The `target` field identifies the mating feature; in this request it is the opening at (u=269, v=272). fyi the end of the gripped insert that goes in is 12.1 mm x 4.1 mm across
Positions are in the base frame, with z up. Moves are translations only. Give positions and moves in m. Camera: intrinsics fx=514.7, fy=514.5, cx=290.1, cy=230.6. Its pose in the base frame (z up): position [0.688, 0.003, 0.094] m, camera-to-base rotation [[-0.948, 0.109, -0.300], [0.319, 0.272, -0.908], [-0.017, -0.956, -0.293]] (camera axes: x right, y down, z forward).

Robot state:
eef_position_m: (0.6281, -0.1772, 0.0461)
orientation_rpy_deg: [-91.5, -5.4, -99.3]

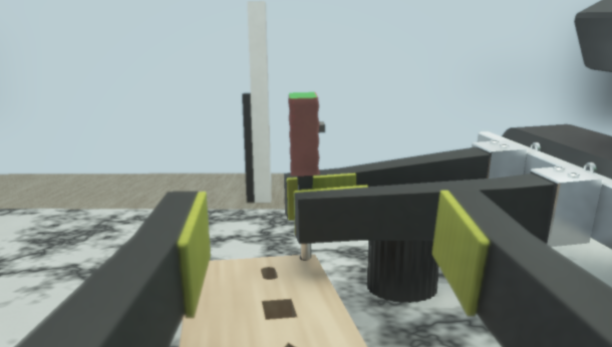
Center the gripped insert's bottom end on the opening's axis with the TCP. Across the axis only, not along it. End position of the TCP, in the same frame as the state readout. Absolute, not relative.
(0.6445, -0.1739, 0.0461)
